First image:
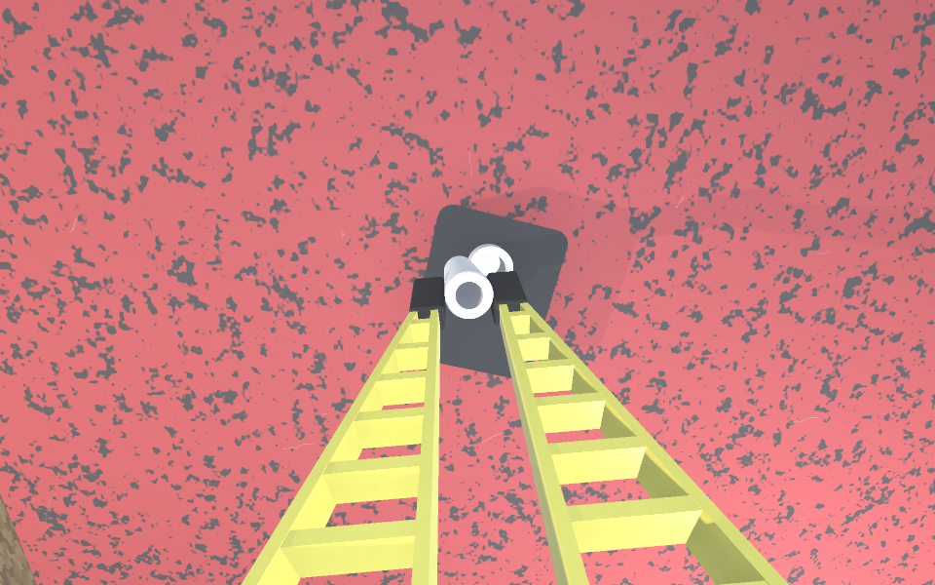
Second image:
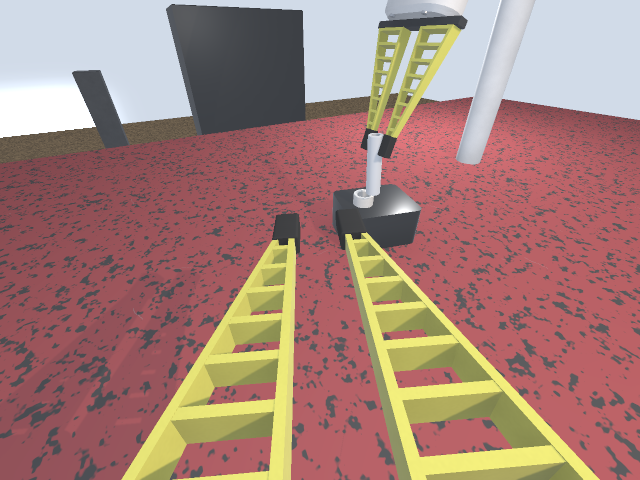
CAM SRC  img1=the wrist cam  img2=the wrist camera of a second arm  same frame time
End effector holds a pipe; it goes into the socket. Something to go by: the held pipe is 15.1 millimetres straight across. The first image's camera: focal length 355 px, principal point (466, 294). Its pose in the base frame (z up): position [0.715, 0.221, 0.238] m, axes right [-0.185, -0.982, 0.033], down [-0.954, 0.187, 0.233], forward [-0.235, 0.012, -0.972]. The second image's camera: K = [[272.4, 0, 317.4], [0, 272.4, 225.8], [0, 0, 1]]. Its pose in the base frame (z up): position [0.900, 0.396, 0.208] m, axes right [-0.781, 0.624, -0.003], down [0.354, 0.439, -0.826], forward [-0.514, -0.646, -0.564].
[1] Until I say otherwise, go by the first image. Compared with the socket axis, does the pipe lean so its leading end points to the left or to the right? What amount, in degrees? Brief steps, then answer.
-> Leading end at (459, 271)
50 mm back along its center line: (466, 288)
If it were straight, that would be at (461, 296)
The difference has a component of 4.9 px to the right
At about 2.9 px/mm, that's 4.9 / 2.9 = 1.7 mm
Its tail end leans asin(1.7 / 50) = 2° that way, so its leading end points to the left
Final answer: 2° left

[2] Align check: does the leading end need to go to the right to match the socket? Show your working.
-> Leading end at (459, 271), socket at (490, 269)
Gap along the axis ≈ 8.7 mm
Pushed straight in, it lands at (459, 268)
Its miss has a component of 31.4 px to the left
Scale that way ≈ 1.97 px/mm
Offset = 31.4 / 1.97 = 15.9 mm
Final answer: yes

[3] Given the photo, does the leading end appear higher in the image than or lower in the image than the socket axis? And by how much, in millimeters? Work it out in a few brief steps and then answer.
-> Leading end at (459, 271), socket at (490, 269)
Gap along the axis ≈ 8.7 mm
Pushed straight in, it lands at (459, 268)
Its miss has a component of 1.0 px toward the top of the picture
Scale that way ≈ 1.95 px/mm
Offset = 1.0 / 1.95 = 0.5 mm
Final answer: 0.5 mm higher

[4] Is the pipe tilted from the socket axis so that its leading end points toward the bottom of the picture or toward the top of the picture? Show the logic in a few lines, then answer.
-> Leading end at (459, 271)
50 mm back along its center line: (466, 288)
If it were straight, that would be at (461, 296)
The difference has a component of 7.6 px toward the top of the picture
At about 2.82 px/mm, that's 7.6 / 2.82 = 2.7 mm
Its tail end leans asin(2.7 / 50) = 3° that way, so its leading end points toward the bottom of the picture
Final answer: down

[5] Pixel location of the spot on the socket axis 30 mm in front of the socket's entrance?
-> (497, 281)

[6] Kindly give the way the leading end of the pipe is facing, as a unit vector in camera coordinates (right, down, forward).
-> [-0.07, -0.18, 0.98]

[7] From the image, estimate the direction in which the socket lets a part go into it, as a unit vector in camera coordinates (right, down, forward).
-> [-0.03, -0.23, 0.97]

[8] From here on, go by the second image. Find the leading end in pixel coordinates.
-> (372, 192)

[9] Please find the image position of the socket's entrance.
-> (363, 193)

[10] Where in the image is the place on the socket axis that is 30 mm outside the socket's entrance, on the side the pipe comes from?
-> (366, 169)

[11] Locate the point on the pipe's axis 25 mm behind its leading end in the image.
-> (373, 171)

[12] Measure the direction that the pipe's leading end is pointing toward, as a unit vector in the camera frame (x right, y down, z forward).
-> [0.07, 0.83, 0.56]

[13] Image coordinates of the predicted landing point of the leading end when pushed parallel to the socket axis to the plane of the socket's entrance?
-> (371, 199)

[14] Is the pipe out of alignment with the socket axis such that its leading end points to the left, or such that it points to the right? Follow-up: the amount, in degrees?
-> 4° right

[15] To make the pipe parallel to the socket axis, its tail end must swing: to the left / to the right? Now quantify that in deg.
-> 4° right
